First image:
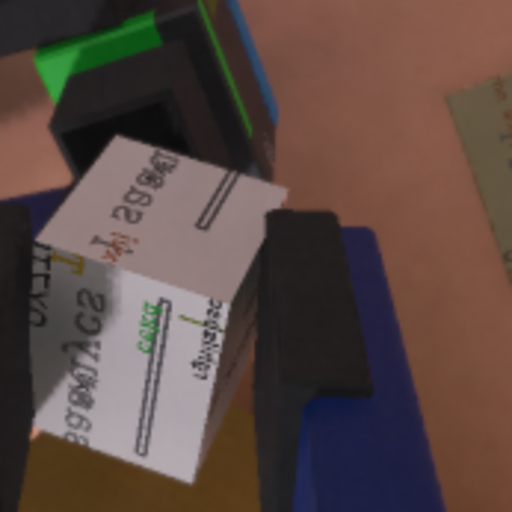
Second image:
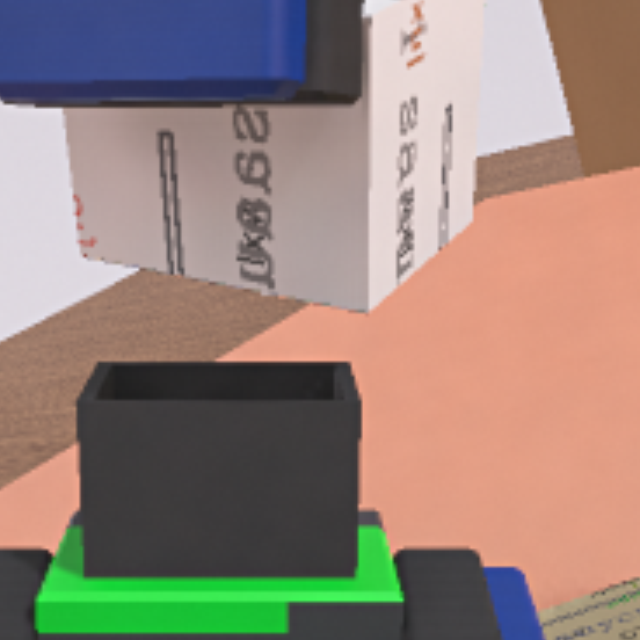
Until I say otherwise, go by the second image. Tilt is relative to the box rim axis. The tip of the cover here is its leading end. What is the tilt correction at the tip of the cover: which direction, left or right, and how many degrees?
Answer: Left, 2°
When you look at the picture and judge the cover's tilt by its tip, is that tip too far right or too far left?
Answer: The tip is too far right.
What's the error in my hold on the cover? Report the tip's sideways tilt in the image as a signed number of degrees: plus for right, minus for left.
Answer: 2°
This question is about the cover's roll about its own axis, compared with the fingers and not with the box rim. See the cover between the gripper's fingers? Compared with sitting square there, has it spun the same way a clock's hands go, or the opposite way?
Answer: It has spun the same way as a clock's hands, by 7°.
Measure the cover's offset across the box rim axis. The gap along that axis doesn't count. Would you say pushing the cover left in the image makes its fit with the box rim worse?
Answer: No
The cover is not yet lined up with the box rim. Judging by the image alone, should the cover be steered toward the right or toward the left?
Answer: Toward the left
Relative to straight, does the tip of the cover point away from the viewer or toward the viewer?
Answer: away
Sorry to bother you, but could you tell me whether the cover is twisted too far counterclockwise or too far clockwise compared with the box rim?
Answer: Clockwise
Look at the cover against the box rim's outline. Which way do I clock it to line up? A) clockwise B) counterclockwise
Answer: B
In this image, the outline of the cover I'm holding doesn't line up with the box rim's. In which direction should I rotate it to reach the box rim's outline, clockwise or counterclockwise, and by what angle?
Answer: Counterclockwise, 30°.
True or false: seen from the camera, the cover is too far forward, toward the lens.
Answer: False
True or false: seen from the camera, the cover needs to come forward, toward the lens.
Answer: True
